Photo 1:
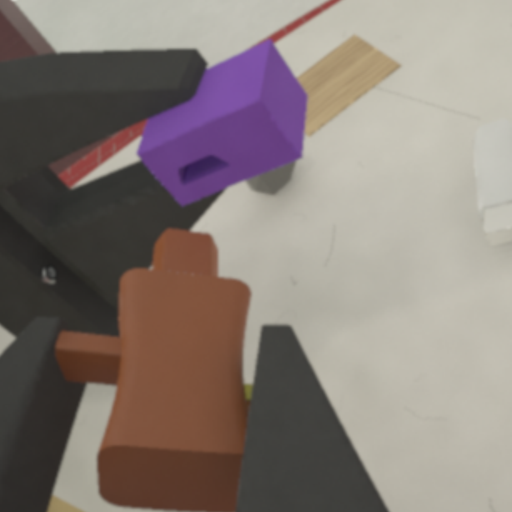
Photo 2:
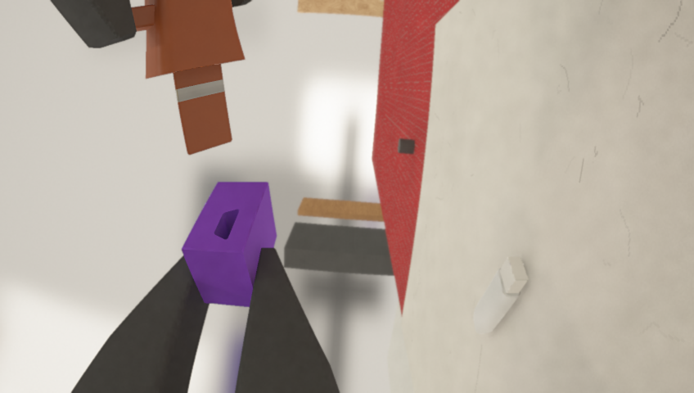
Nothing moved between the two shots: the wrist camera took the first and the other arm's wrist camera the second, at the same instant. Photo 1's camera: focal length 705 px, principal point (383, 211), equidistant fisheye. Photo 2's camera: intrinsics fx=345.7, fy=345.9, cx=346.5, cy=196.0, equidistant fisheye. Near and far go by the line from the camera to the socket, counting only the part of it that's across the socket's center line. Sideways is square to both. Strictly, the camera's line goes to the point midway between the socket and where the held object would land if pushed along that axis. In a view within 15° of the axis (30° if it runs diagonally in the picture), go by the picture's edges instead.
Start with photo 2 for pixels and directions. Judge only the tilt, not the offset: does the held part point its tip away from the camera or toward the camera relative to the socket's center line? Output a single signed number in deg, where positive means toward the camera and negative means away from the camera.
12
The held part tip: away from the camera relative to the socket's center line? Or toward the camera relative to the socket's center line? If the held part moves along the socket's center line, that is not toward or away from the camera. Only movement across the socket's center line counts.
away
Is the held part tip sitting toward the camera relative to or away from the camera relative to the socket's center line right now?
away
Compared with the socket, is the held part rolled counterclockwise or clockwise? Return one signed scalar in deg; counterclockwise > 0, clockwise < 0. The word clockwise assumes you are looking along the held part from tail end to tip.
-41
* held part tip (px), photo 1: (188, 239)
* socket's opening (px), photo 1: (200, 168)
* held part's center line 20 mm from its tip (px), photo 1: (183, 323)
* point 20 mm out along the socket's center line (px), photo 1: (182, 248)
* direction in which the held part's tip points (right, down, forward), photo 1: [-0.18, -0.57, 0.80]
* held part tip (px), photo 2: (207, 147)
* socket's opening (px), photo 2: (226, 223)
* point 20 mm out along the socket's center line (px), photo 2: (207, 147)
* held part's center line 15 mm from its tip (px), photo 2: (195, 76)
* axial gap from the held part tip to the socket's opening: 19.2 mm
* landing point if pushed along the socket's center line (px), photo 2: (225, 218)
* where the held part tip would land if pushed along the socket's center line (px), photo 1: (205, 162)
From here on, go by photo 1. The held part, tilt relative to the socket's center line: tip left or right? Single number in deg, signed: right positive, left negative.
-5
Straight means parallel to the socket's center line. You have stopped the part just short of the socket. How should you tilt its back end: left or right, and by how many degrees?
Left, 5°
